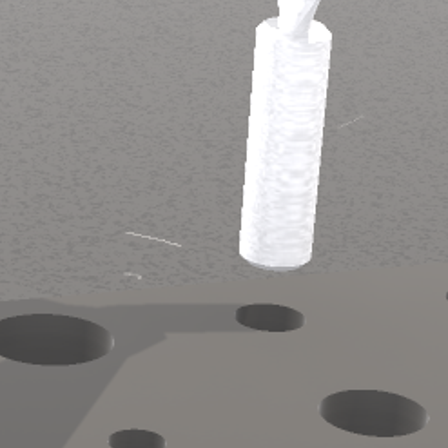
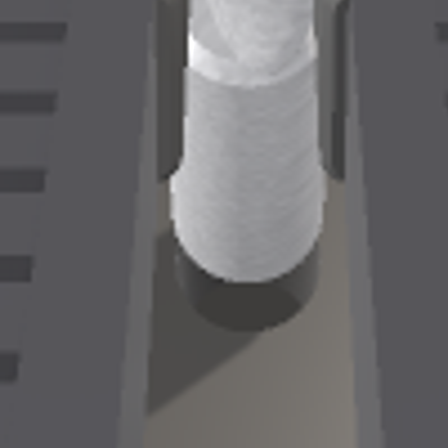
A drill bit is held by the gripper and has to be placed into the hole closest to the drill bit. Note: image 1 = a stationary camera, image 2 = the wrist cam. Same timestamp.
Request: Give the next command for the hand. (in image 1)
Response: It's lined up and straight, so guide it straight in.
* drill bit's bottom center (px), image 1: [274, 260]
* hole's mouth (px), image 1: [269, 317]
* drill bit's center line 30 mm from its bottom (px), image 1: [291, 66]
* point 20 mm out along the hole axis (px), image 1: [280, 193]
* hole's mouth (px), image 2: [248, 259]
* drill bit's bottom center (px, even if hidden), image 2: [247, 214]
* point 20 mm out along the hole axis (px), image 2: [248, 158]
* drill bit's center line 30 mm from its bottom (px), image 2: [247, 39]
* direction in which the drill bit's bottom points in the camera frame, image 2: [-0.01, 0.57, 0.82]
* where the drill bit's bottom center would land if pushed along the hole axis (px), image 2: [247, 259]
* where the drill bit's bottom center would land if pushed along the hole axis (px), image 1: [269, 317]
